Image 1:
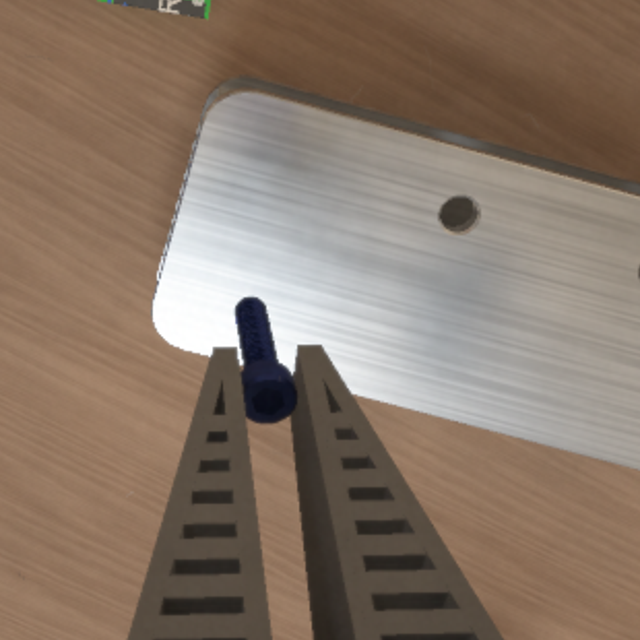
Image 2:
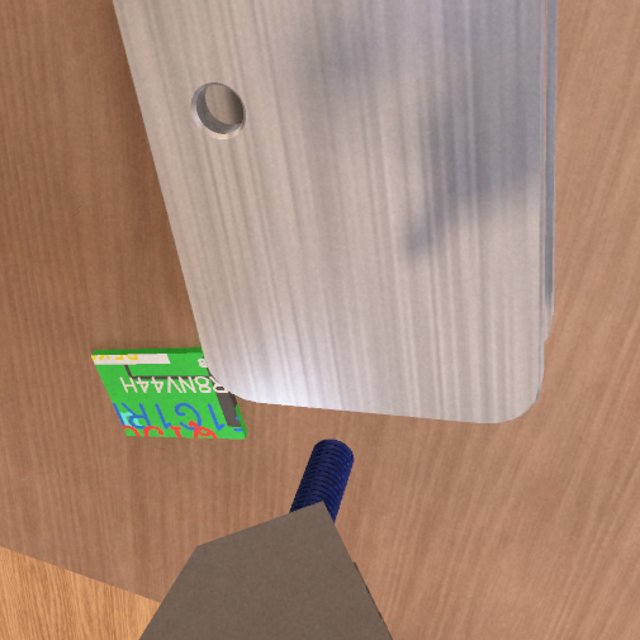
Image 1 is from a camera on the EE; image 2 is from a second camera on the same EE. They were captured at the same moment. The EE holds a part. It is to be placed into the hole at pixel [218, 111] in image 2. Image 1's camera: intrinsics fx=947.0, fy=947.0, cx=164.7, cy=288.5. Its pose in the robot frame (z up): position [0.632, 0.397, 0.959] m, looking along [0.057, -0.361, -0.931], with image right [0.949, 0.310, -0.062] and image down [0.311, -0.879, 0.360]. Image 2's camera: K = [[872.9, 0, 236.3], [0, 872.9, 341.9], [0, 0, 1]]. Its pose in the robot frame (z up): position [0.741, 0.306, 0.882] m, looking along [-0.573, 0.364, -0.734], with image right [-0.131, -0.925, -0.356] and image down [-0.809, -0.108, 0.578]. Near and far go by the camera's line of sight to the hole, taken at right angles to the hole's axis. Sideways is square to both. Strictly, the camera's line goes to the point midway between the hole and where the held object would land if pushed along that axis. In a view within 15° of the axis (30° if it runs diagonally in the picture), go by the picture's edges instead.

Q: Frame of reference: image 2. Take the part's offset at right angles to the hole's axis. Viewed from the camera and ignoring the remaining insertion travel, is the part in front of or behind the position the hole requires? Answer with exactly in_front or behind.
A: behind
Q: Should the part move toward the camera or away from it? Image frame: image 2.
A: toward
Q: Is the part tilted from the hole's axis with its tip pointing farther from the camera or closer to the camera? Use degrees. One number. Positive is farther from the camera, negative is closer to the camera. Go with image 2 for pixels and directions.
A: +7.3
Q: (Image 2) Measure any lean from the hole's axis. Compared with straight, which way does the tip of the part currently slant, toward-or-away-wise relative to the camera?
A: Away from the camera
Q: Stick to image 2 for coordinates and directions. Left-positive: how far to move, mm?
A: 40 mm
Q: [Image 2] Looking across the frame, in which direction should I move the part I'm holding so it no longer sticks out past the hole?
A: To the left.
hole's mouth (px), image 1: (459, 215)
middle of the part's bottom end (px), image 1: (250, 309)
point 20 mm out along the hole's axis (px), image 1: (484, 246)
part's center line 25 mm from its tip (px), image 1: (264, 384)
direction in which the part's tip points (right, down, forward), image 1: [-0.01, -0.45, 0.89]
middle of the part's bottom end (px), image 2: (333, 455)
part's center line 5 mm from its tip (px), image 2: (325, 478)
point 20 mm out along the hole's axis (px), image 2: (160, 170)
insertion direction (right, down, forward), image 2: [0.36, -0.58, 0.73]
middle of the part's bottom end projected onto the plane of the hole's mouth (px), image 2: (381, 336)
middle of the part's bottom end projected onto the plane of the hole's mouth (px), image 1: (247, 258)
